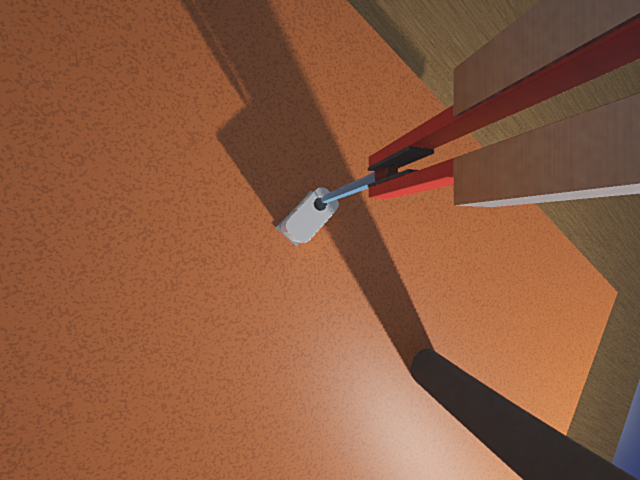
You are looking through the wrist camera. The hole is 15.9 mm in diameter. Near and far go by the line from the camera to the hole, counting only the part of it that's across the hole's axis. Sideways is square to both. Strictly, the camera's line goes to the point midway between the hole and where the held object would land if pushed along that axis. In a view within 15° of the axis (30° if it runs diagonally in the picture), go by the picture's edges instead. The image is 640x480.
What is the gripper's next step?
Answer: Shift the held pencil 2.9 mm toward the bottom of the picture. Then push it straight in.
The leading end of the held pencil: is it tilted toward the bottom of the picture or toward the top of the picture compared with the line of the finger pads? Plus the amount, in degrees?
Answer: 0°
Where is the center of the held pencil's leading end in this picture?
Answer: [320, 200]
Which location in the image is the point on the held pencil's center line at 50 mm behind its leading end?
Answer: [335, 194]
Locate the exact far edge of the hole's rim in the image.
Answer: [326, 200]
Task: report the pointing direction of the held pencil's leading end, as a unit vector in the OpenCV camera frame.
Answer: [-0.31, 0.00, 0.95]
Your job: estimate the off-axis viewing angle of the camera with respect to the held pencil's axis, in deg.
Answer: 18°
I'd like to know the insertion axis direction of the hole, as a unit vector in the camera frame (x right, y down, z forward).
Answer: [-0.28, 0.02, 0.96]
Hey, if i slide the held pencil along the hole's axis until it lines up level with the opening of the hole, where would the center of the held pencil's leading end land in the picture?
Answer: [320, 200]
